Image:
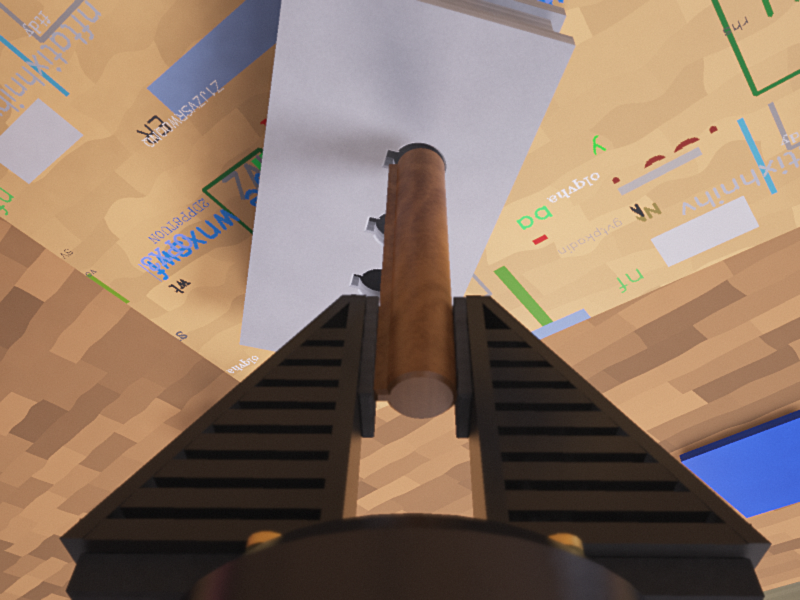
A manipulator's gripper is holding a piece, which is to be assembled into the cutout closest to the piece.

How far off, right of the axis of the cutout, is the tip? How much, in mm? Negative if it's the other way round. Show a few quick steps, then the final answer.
Tip at (420, 168), cutout at (418, 166)
Gap along the axis ≈ 7.1 mm
Pushed straight in, it lands at (421, 153)
Its miss has a component of 2.4 px right
Scale that way ≈ 3.71 px/mm
Offset = 2.4 / 3.71 = 0.6 mm
So: 0.6

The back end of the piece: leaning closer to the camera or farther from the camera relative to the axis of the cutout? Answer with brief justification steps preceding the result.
Tip at (420, 168)
50 mm back along its center line: (421, 293)
If it were straight, that would be at (413, 305)
The difference has a component of 11.6 px closer to the camera
At about 3.45 px/mm, that's 11.6 / 3.45 = 3.4 mm
Its back end leans asin(3.4 / 50) = 4° that way, so its tip points farther from the camera
So: closer

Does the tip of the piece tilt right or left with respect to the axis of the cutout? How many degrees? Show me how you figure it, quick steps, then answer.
Tip at (420, 168)
50 mm back along its center line: (421, 293)
If it were straight, that would be at (413, 305)
The difference has a component of 6.5 px right
At about 4.87 px/mm, that's 6.5 / 4.87 = 1.3 mm
Its back end leans asin(1.3 / 50) = 1° that way, so its tip points left
So: left, 1°

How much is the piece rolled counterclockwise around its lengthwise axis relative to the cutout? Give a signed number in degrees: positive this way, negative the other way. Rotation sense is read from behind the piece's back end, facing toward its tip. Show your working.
Across its tip, its midline runs from (395, 168) to (445, 168)
Matched to the cutout, that would run from (396, 162) to (444, 173)
So it's rolled about 15° counterclockwise
So: 15

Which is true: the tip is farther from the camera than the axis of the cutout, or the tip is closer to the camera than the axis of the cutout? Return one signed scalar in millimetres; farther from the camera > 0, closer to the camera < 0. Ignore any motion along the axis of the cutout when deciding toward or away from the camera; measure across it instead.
-4.2

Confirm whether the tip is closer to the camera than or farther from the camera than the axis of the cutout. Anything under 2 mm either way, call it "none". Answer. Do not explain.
closer

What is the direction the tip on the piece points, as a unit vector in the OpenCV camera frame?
[0.01, -0.65, 0.76]

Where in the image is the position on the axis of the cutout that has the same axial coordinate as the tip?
(417, 181)
